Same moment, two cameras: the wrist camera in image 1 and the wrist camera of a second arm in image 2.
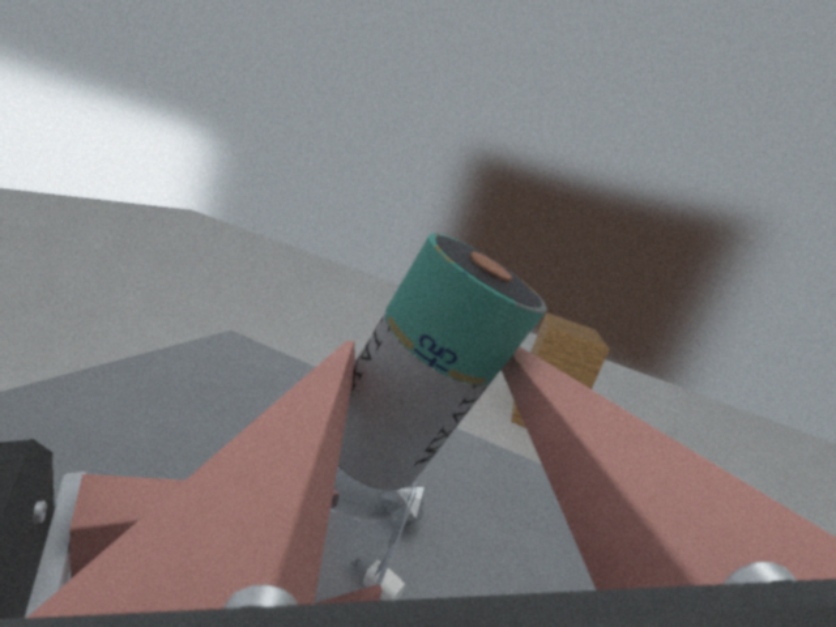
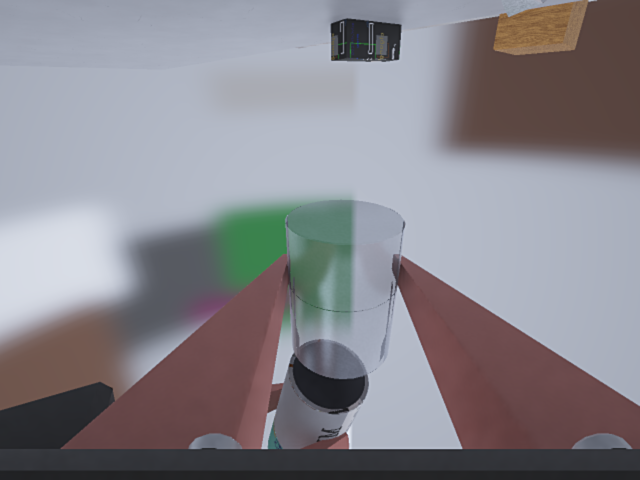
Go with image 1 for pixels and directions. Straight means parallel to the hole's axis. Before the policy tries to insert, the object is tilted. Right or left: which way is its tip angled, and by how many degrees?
Left, 12 degrees
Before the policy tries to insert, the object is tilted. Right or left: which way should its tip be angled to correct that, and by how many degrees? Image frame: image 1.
Right, 12 degrees
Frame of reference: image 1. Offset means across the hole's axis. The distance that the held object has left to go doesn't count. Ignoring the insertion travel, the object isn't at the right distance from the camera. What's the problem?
It's too close to the camera.
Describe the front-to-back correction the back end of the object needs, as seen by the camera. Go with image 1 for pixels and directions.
Leaning away from the camera
